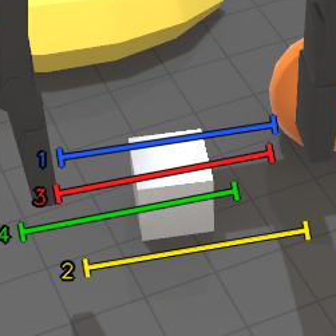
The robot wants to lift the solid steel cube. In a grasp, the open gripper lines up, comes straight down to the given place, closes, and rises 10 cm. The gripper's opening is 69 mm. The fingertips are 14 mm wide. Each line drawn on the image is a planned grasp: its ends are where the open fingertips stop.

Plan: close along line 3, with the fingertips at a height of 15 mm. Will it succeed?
Yes.
